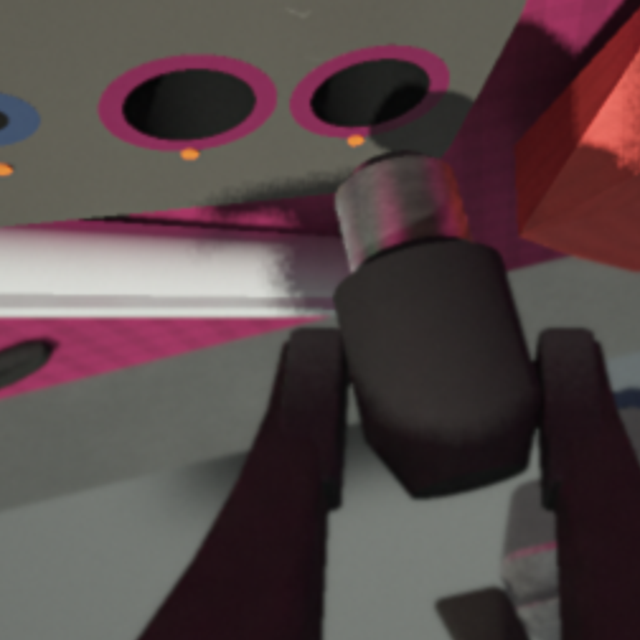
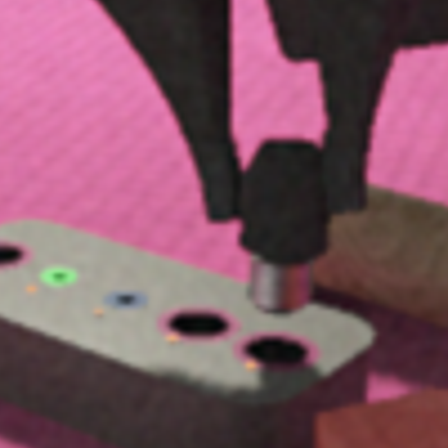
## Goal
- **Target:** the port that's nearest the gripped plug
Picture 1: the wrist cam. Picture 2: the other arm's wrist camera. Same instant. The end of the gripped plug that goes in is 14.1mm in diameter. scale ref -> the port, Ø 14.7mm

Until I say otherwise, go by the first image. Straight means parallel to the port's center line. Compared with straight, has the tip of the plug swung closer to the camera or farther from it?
farther
